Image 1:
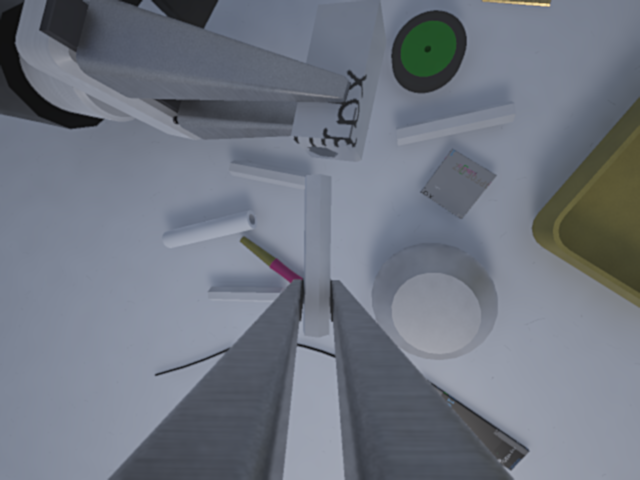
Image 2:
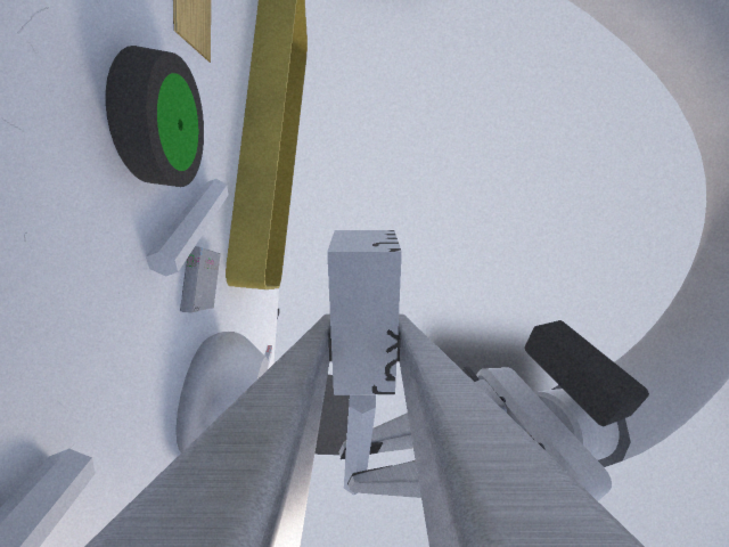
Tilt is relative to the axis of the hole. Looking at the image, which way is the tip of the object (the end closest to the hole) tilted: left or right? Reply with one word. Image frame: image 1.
left
